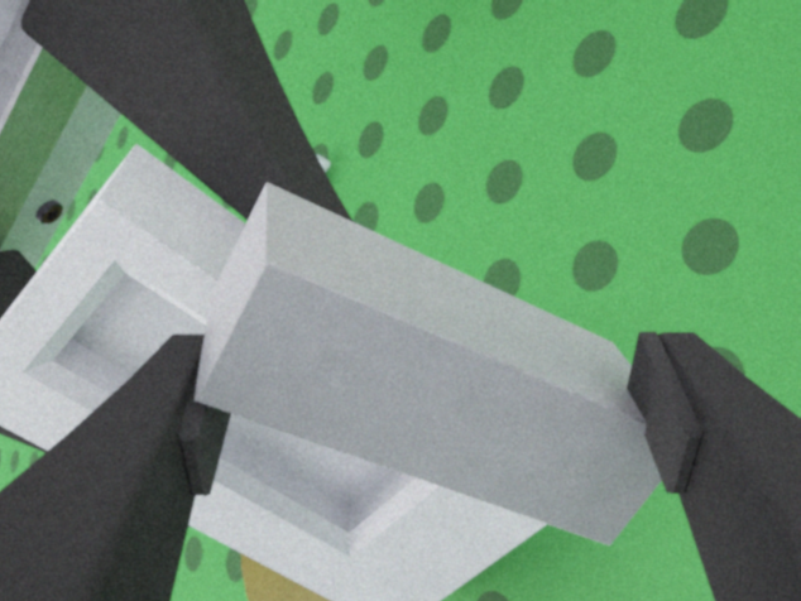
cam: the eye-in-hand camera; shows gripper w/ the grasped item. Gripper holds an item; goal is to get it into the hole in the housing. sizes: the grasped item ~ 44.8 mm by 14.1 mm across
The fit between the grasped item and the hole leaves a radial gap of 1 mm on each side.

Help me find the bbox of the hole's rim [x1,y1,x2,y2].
[46, 281, 427, 543]
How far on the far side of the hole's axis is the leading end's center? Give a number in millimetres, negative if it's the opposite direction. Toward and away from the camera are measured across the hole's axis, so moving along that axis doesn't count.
-19.1
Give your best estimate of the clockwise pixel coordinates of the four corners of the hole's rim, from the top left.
(120, 281), (427, 480), (348, 543), (46, 370)
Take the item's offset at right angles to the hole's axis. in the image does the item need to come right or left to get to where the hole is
left
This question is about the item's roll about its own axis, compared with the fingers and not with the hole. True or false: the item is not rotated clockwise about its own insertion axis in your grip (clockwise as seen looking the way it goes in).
False
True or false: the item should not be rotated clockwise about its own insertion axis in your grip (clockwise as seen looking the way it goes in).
True
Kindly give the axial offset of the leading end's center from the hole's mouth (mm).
2.1
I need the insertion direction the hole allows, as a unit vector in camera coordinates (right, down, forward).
[-0.04, -0.53, 0.85]
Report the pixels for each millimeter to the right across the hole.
8.0
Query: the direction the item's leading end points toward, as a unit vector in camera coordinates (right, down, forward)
[-0.15, -0.44, 0.88]
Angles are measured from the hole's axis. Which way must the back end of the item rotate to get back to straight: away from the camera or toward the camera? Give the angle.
Away from the camera, 6.0°
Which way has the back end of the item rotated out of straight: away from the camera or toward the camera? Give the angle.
Toward the camera, 6.0°
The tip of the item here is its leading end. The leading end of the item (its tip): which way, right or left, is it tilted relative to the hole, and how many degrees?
Left, 5.7°
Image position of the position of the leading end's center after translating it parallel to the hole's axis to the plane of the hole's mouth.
(421, 310)
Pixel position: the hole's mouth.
(248, 429)
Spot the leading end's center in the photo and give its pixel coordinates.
(423, 320)
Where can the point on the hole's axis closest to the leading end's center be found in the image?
(246, 440)
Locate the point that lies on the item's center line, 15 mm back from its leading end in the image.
(450, 393)
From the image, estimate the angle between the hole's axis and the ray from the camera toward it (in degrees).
42.0
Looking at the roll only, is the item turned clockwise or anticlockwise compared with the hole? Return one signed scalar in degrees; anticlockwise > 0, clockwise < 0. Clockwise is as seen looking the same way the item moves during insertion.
+12.9
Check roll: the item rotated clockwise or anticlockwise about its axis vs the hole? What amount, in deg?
12.9 deg anticlockwise
